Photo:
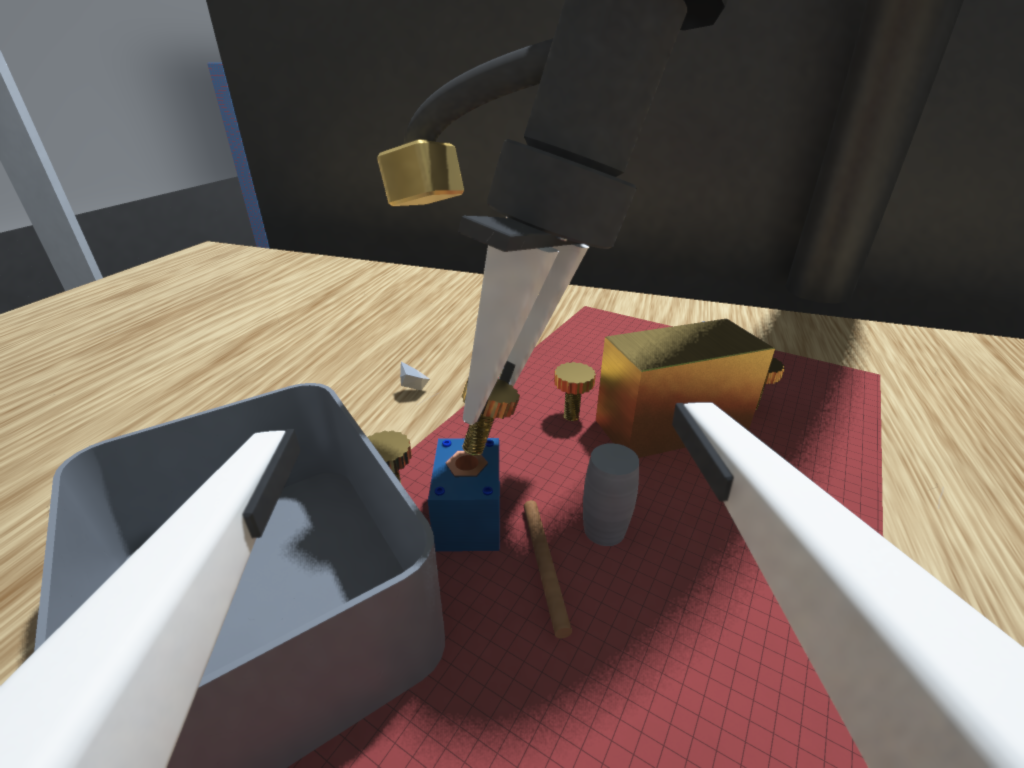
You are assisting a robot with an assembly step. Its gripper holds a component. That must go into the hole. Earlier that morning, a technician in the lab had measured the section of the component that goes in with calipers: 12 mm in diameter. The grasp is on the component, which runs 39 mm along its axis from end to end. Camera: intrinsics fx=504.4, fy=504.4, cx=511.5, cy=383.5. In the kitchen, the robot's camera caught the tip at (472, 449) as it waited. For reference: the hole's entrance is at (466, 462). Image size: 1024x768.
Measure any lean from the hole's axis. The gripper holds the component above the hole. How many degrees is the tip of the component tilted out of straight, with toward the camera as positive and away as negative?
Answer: +5°
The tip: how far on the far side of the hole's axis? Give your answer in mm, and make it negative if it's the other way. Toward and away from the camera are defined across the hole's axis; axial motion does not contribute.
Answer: +4.3
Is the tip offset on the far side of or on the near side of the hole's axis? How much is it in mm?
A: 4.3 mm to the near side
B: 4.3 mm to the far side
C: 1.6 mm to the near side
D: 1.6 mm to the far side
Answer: B
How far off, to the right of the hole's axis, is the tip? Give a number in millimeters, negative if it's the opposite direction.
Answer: +3.3
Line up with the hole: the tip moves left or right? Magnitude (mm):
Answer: 3.3 mm left
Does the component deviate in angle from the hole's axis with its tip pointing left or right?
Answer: Left
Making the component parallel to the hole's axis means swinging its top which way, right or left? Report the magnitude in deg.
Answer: 19° left
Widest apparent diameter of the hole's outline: 23 px
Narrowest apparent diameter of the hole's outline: 15 px
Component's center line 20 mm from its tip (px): (482, 419)
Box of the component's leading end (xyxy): [462, 443, 482, 456]
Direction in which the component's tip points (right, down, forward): [-0.31, 0.86, 0.40]
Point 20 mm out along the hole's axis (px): (465, 433)
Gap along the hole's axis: 5.3 mm
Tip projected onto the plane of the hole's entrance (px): (472, 457)
